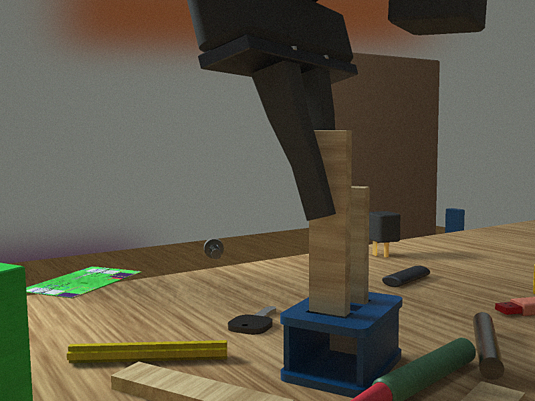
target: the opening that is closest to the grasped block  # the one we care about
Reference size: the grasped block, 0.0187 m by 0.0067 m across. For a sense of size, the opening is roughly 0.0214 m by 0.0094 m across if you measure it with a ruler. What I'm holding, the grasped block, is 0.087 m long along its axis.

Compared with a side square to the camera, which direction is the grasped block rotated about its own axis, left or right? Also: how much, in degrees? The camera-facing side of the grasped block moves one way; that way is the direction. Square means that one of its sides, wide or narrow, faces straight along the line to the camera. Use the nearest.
Left, 24°
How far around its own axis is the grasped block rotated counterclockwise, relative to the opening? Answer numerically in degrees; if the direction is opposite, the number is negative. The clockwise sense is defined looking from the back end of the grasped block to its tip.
0
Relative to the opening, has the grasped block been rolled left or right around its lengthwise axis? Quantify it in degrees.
0°
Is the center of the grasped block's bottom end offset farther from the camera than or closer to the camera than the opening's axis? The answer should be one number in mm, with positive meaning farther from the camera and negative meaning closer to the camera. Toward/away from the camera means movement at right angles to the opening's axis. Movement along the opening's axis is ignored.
-0.1
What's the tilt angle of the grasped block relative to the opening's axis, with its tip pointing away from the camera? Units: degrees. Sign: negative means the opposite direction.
0
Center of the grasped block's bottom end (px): (329, 312)
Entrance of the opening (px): (329, 312)
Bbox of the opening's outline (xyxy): [304, 307, 353, 318]
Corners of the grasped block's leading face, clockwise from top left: (308, 311), (314, 307), (350, 313), (344, 317)
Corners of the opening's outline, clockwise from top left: (304, 312), (313, 307), (353, 313), (346, 318)
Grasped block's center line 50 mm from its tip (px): (329, 209)
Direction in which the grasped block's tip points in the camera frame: [0.01, 0.99, 0.12]
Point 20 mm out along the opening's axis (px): (329, 272)
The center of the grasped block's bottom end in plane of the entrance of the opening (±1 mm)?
Yes
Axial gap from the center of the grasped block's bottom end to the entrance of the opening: 0.2 mm
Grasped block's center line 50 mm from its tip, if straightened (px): (329, 209)
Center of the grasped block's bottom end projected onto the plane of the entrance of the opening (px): (329, 312)
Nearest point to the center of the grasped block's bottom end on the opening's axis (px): (329, 312)
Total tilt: 0°
